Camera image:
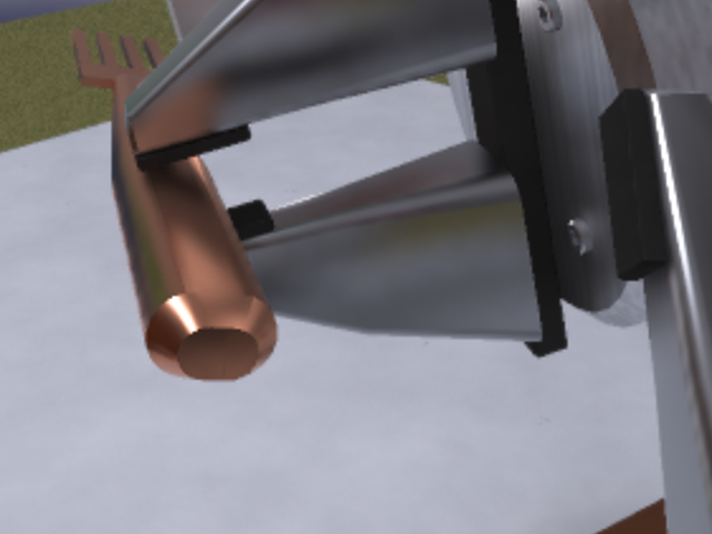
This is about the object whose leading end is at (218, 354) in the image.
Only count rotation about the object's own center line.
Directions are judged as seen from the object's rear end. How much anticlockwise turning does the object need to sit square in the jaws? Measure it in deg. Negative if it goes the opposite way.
-23.6

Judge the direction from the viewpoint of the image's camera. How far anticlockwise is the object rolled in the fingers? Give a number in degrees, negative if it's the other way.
-23.6

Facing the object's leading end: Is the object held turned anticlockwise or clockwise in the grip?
clockwise
